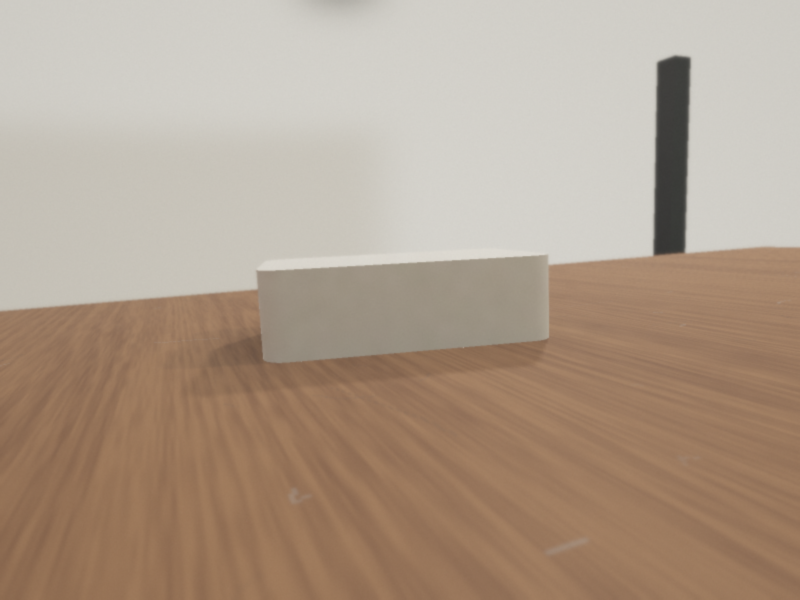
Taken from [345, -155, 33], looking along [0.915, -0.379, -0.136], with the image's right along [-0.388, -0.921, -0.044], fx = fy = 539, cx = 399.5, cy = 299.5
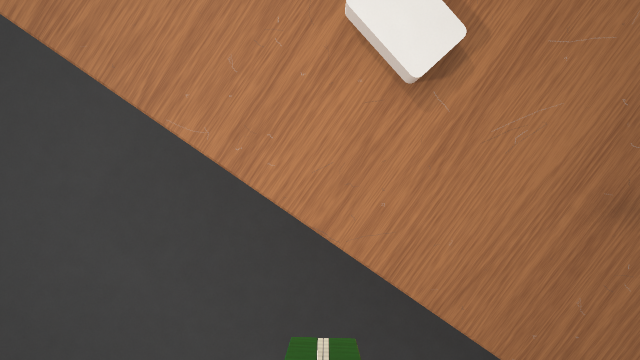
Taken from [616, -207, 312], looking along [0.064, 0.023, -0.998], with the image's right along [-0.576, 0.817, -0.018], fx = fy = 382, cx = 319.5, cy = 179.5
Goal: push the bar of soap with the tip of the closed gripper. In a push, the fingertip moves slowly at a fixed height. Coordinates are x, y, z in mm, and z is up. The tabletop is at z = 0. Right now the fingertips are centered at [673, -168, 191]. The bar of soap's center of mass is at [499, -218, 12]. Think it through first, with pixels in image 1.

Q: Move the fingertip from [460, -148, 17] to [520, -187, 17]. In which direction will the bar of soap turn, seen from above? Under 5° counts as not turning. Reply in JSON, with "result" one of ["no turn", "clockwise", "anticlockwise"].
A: Center of mass: [397, 295]
Path: [144, 324] to [284, 283]
Looking along the push, its line passes 37 mm left of the center of mass.
Pushing on the left turns it clockwise.
Answer: {"result": "clockwise"}
